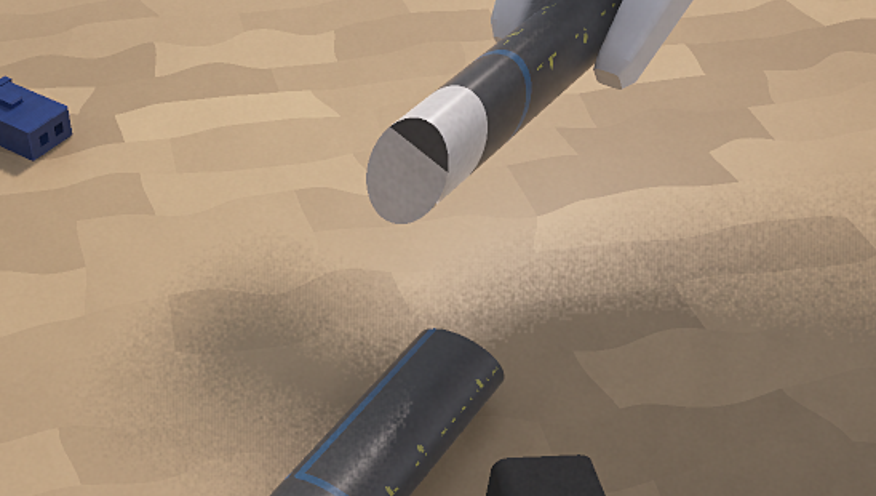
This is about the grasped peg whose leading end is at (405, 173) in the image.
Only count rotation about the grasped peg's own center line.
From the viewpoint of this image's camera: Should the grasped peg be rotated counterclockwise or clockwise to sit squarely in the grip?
Counterclockwise
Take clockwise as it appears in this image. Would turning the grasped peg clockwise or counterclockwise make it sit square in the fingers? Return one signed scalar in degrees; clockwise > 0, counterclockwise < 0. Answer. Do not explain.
-18
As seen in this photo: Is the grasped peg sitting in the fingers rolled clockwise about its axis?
Yes
